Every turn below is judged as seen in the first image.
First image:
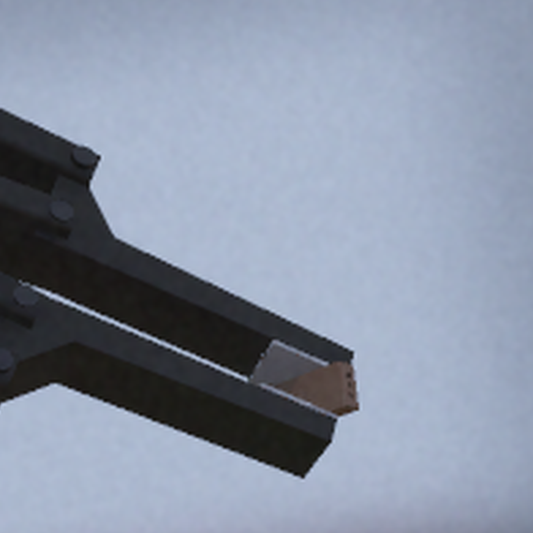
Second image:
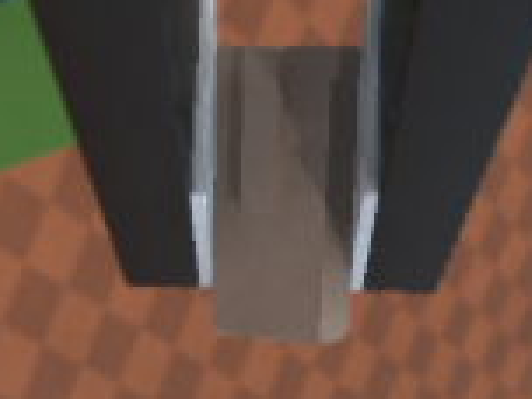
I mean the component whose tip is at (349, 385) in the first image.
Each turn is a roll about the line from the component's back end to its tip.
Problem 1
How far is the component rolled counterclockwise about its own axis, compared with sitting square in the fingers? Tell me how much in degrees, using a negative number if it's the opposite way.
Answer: 29
